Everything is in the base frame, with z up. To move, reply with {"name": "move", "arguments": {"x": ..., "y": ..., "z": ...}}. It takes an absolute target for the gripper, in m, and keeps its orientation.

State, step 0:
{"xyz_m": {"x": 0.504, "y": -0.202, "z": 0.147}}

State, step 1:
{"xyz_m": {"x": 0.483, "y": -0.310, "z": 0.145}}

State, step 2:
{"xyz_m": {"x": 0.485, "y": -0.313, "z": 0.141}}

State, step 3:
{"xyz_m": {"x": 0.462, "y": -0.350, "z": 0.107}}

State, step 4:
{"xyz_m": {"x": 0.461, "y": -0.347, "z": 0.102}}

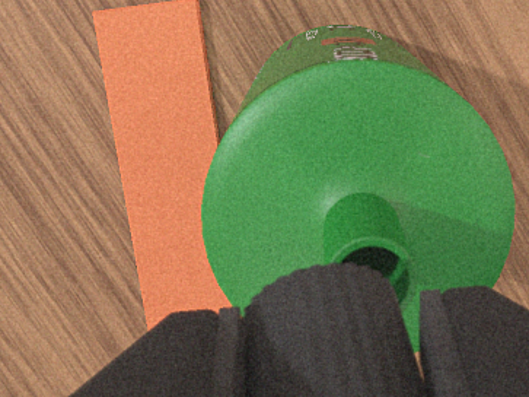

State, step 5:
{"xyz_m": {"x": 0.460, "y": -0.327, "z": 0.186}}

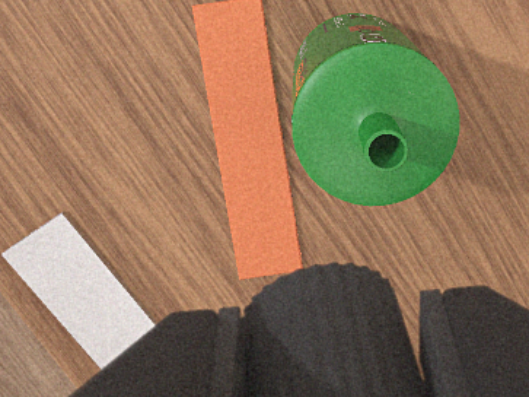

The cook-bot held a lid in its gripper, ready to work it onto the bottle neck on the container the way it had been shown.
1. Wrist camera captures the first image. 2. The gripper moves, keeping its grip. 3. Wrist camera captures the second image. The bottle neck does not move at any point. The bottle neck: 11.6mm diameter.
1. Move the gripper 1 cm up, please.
{"name": "move", "arguments": {"x": 0.460, "y": -0.327, "z": 0.196}}
